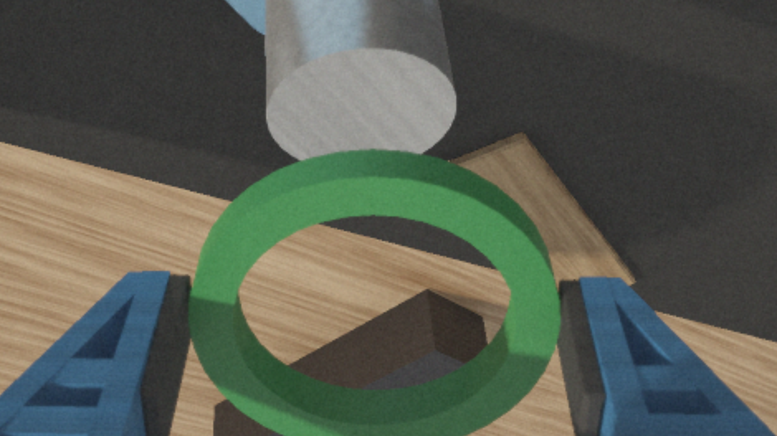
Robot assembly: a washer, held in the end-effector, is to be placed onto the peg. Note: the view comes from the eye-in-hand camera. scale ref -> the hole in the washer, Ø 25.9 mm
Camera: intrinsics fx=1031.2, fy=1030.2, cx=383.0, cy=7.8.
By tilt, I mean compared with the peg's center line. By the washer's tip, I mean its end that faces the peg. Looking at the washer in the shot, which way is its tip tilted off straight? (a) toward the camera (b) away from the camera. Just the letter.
b

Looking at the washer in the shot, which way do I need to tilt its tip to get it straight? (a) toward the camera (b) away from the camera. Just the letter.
a
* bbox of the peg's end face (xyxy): [266, 48, 456, 171]
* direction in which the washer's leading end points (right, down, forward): [0.00, -0.47, 0.88]

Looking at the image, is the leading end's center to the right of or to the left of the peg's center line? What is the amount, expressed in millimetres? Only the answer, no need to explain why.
0.5 mm left
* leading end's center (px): (374, 293)
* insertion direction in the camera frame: [-0.09, -0.70, 0.71]
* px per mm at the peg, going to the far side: 5.7
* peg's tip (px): (362, 113)

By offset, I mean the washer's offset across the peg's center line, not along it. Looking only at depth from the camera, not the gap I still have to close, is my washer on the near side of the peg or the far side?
It's on the near side.

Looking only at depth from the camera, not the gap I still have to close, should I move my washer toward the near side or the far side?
Toward the far side.
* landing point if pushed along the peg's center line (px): (357, 108)

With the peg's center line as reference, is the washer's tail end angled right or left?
left

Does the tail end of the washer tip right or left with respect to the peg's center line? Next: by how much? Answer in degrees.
4.3 deg left
